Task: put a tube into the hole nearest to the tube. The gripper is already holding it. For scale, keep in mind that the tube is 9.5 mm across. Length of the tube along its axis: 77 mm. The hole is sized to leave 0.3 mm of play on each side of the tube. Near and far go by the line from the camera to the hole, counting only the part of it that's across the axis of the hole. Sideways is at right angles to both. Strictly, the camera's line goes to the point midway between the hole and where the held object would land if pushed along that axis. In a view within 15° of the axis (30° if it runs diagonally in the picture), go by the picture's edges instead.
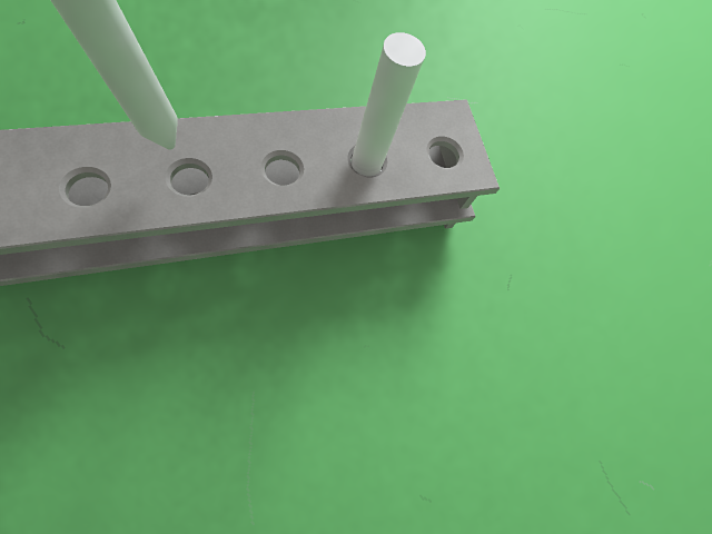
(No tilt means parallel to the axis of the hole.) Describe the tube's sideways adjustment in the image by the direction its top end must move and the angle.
Right, 9°
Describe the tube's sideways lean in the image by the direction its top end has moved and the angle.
Left, 9°
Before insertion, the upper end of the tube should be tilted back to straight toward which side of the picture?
Right
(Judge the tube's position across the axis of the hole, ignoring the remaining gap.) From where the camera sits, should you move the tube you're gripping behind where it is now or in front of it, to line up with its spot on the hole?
In front
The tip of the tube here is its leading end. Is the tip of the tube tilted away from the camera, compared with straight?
No
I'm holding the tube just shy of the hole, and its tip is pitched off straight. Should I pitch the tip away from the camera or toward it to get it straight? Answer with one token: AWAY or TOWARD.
AWAY
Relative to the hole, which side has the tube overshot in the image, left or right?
Left
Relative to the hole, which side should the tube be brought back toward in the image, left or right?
Right
